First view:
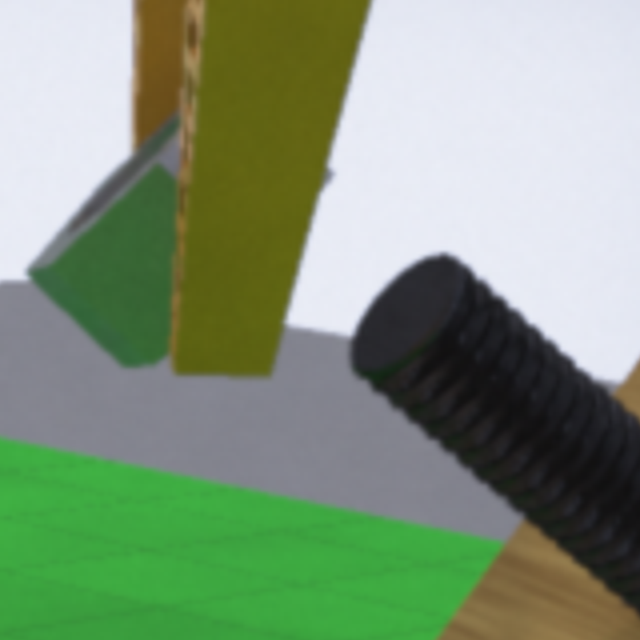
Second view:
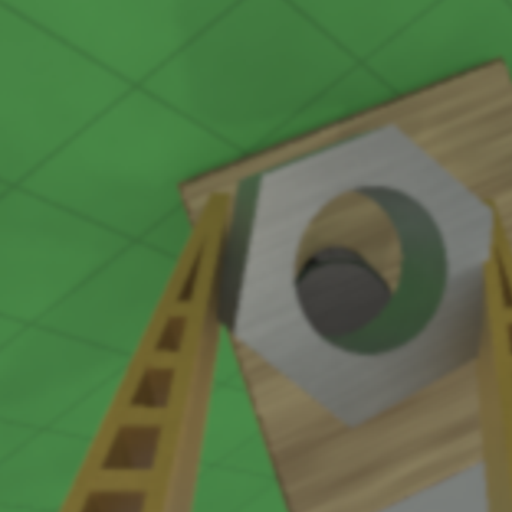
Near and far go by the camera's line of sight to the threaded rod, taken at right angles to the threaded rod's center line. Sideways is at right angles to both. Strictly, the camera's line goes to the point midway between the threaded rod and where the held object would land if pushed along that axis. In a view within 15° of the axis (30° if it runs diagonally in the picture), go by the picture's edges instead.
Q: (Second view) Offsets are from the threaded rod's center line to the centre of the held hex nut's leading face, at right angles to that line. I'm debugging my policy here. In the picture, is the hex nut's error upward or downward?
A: Upward
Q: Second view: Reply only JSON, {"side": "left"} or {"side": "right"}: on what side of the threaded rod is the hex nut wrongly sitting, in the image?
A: {"side": "left"}
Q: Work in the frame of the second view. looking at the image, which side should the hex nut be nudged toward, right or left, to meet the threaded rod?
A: right
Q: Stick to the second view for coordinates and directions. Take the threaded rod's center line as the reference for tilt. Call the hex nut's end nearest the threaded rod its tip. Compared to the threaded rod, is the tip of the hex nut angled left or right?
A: Left.
